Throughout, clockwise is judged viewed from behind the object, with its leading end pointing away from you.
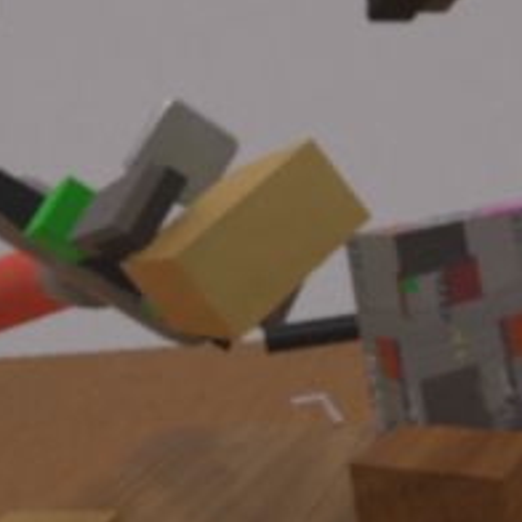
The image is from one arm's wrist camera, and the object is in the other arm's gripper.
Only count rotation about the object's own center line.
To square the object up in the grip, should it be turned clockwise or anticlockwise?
clockwise
